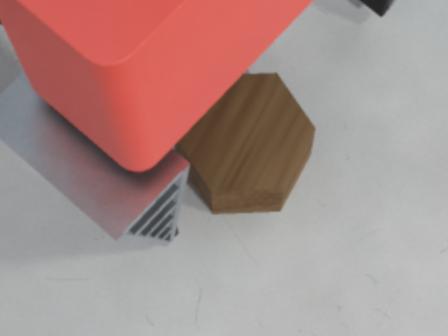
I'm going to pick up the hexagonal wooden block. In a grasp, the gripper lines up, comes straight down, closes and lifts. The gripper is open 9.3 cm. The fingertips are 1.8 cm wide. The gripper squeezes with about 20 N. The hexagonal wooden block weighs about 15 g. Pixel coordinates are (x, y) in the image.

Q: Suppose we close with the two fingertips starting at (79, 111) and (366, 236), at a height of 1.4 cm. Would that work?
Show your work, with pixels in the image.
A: Way in: clear.
The fingers overlap it by 0.8 cm from their tips.
Width at the pads: 3.5 cm
Once gripped, the pads press on it head-on.
Weight: about 15 g
Center of mass: (244, 144), 1.2 cm horizontally from the middle of where it's gripped
The pads can hold that.
Answer: Yes.
